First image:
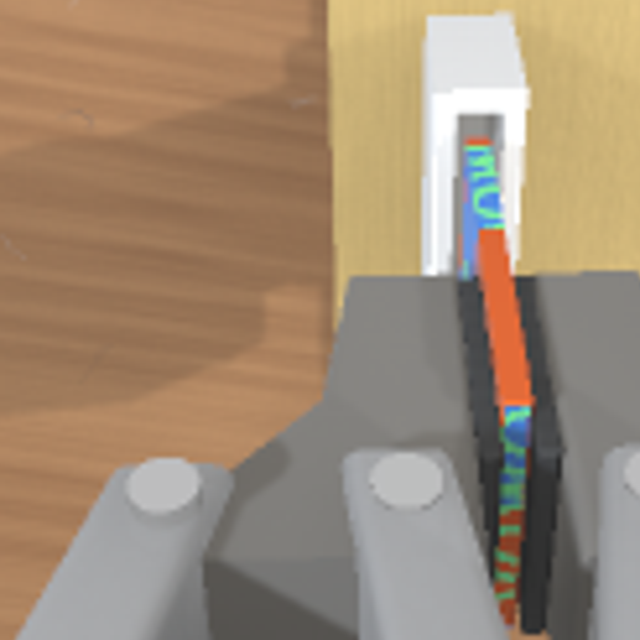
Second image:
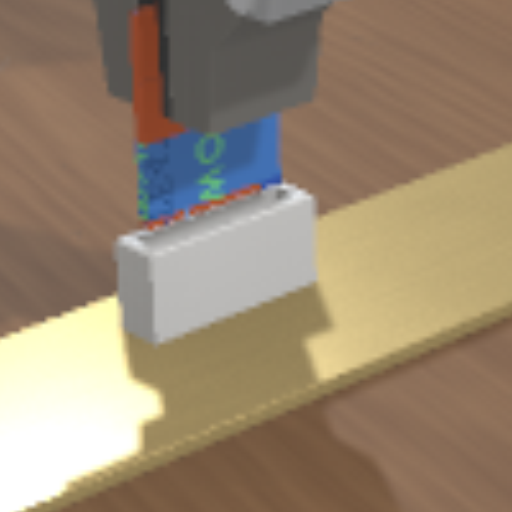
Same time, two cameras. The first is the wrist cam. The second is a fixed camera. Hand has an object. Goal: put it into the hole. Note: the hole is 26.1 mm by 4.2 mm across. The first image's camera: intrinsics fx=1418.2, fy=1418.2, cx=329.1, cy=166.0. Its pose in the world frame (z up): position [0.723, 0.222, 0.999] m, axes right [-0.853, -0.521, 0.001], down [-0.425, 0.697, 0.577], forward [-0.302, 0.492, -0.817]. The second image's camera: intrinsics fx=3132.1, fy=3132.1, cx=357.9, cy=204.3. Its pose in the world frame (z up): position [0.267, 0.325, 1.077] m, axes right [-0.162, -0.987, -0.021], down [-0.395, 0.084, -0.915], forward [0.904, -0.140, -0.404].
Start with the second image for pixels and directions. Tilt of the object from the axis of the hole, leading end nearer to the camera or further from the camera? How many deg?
Nearer, 0.3 degrees
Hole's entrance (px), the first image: (475, 232)
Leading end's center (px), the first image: (472, 248)
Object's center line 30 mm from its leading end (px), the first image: (506, 502)
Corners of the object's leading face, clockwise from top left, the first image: (465, 137), (489, 137), (479, 347), (457, 347)
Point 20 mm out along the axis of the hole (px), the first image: (496, 387)
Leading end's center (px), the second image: (211, 205)
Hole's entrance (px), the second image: (216, 215)
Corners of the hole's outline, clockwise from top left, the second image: (133, 238), (276, 185), (295, 194), (153, 247)
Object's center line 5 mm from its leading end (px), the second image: (210, 172)
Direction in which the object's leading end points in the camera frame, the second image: [0.02, 0.92, 0.40]
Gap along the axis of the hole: 1.7 mm
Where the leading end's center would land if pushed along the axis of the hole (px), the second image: (212, 216)
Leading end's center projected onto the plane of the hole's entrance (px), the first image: (471, 236)
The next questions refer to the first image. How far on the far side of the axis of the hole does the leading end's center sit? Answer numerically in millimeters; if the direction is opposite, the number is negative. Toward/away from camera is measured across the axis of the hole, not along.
+0.4
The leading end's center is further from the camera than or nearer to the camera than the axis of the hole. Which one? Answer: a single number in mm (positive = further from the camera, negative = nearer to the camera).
+0.4
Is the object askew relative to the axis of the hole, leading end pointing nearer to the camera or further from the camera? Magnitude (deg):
Further, 0.3 degrees
